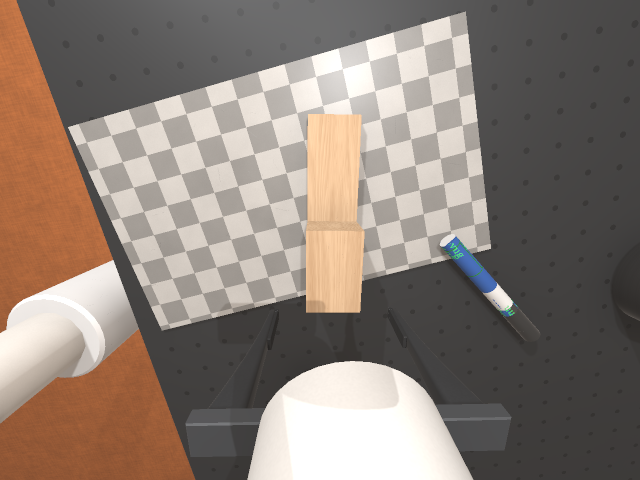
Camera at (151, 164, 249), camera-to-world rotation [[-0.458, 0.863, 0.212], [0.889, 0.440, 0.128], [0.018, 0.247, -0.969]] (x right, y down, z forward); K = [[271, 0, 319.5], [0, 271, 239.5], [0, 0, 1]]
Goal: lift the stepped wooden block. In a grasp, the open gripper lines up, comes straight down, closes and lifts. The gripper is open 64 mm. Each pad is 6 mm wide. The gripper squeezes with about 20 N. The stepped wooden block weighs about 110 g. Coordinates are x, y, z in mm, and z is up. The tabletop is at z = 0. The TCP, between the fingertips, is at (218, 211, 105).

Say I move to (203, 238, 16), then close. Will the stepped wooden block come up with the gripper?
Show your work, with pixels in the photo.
Open fingertips: (326, 262) and (396, 261)
Their height above the table: 16 mm
Way in: a finger hits the stepped wooden block at (326, 280).
Answer: No.

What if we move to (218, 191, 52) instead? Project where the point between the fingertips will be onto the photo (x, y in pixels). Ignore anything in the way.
(306, 266)

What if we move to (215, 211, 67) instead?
(331, 283)

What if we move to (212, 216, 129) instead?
(351, 332)

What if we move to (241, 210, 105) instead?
(314, 343)
